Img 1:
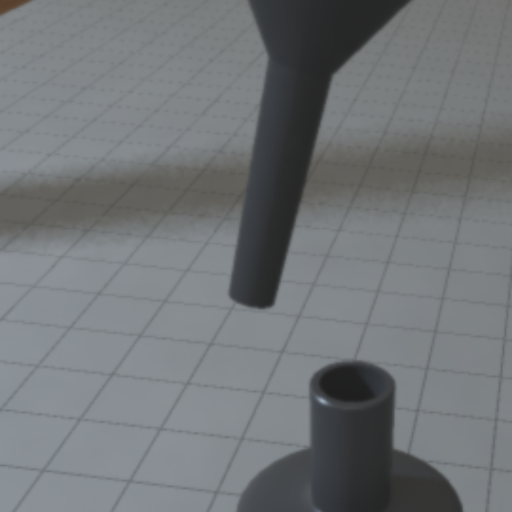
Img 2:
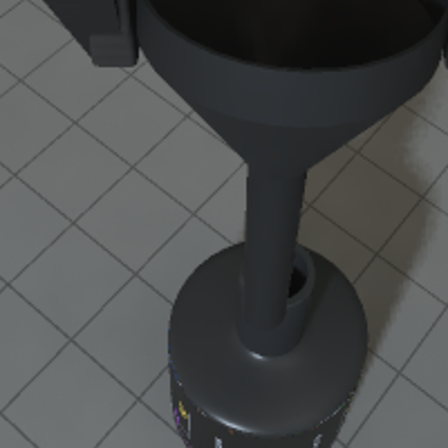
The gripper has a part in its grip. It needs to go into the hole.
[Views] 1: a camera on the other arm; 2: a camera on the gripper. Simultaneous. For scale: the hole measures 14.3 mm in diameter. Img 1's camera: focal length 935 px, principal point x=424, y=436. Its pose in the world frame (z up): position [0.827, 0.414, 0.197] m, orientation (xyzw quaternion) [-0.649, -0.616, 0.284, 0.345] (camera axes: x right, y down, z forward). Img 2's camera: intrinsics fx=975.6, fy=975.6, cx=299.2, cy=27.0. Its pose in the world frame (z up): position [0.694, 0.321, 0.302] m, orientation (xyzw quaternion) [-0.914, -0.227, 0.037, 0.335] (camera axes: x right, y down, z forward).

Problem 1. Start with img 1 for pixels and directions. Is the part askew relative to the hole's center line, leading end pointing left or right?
Left

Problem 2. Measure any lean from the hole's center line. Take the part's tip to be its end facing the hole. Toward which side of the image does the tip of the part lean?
Left

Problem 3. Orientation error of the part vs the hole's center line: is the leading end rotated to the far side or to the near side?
Near side

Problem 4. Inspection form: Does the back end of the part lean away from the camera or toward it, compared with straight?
The back end leans 6.3° away from the camera.

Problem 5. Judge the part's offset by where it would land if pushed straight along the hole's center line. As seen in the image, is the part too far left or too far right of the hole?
Too far left

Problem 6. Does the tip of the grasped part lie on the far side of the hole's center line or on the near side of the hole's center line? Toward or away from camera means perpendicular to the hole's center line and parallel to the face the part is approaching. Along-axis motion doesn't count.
Near side

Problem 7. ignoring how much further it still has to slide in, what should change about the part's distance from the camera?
make it farther
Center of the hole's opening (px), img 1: x=352, y=383
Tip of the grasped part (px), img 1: x=251, y=298
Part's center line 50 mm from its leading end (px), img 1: x=309, y=25
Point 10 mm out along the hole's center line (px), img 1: x=353, y=342
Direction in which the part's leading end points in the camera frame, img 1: [-0.28, 0.84, 0.47]
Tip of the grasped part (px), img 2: x=263, y=311
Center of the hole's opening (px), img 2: x=278, y=271
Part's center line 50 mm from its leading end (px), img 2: x=280, y=131
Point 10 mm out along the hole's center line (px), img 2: x=281, y=252
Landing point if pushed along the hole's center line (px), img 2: x=258, y=352
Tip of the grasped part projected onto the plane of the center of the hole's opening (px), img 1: x=257, y=396
